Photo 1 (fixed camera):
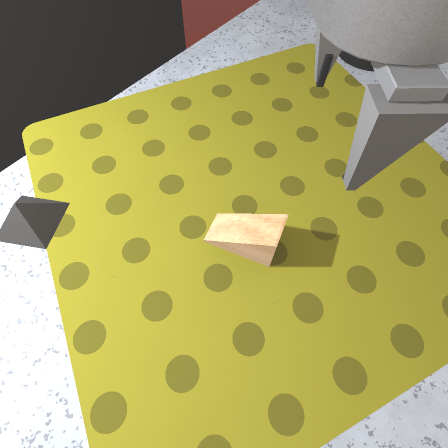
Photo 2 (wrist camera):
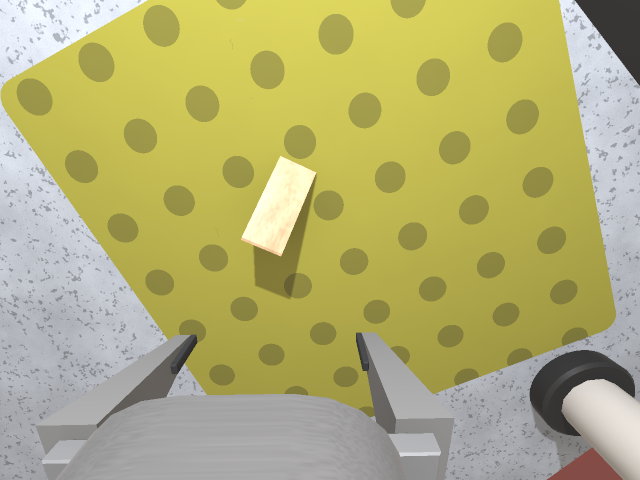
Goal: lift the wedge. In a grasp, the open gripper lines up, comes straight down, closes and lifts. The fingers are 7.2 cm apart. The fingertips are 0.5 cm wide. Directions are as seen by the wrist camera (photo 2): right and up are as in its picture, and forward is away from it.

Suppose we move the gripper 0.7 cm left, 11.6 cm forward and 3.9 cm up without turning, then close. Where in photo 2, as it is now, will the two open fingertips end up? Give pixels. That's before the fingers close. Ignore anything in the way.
(246, 246) and (330, 245)

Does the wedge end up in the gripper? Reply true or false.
false

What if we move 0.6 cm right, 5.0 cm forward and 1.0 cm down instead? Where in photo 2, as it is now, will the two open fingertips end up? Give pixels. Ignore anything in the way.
(240, 327) and (355, 326)

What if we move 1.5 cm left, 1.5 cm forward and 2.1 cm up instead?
(179, 286) and (322, 284)
